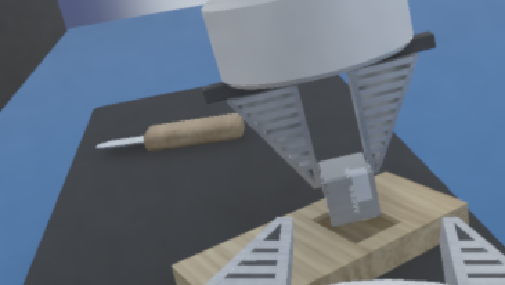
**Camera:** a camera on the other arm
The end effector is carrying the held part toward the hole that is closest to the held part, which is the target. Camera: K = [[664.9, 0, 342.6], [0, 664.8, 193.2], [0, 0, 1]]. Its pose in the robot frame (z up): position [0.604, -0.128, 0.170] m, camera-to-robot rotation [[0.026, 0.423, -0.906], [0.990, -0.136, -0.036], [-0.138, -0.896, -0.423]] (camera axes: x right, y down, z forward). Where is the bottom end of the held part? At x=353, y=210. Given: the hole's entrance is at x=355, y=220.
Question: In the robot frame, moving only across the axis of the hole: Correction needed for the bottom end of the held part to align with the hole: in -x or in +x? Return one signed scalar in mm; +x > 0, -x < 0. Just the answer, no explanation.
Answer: 0.4

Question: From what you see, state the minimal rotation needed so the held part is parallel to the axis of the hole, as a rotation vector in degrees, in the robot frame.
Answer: [-4, 5, 0]

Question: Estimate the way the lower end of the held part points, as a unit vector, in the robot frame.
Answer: [0.09, 0.07, -0.99]

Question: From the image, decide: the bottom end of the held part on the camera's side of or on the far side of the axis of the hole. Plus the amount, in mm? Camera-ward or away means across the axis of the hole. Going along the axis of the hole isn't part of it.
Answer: Far side, 0.5 mm

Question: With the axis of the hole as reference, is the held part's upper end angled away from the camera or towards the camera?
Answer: Away

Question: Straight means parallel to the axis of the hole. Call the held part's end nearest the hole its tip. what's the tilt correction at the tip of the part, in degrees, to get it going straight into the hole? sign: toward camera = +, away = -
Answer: -5.5°

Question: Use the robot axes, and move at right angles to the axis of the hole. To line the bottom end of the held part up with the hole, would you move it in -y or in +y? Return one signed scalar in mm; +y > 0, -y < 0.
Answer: 0.3

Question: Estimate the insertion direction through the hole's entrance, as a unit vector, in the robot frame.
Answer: [0.00, 0.00, -1.00]

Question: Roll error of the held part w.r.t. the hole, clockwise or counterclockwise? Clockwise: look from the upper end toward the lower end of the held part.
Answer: Clockwise

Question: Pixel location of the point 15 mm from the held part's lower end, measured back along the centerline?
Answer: x=346, y=178

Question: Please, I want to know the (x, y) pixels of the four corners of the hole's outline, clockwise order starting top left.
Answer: x=314, y=219, x=354, y=201, x=397, y=221, x=356, y=241

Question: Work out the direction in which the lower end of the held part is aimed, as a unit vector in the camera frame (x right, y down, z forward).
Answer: [0.21, 0.92, 0.33]

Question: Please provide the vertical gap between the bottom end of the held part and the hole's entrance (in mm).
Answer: 4.8 mm

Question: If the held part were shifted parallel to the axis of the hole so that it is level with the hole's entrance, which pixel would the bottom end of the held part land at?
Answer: x=354, y=220

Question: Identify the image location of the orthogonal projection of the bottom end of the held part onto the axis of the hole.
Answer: x=353, y=210
